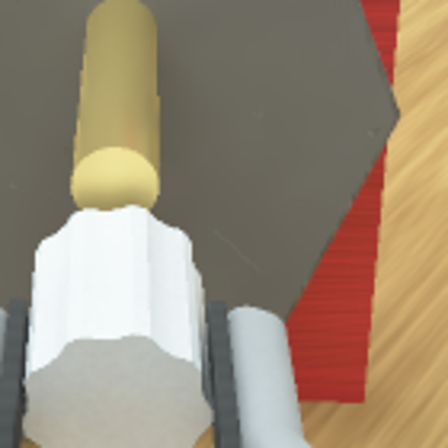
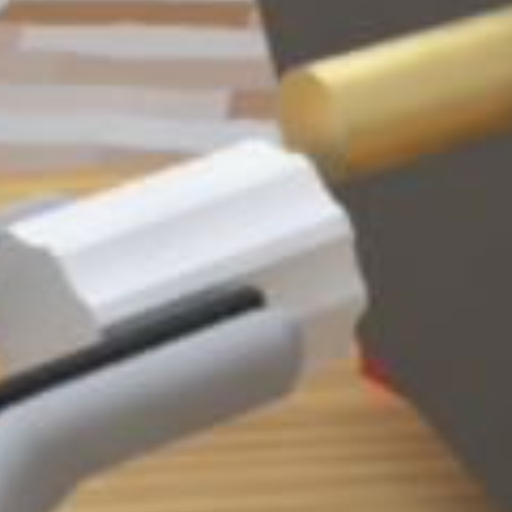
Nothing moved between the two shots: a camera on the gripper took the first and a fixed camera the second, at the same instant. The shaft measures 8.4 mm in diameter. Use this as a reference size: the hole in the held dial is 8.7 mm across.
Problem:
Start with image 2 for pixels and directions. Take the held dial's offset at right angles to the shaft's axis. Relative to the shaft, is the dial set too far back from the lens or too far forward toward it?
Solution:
Too far back from the lens, 4.1 mm.
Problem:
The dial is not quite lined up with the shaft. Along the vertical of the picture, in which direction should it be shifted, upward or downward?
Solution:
Upward
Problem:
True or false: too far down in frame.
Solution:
True
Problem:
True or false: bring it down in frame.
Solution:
False
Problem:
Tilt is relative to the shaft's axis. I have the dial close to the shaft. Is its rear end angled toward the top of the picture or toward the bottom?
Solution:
Bottom
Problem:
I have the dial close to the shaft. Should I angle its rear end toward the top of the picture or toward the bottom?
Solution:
Top
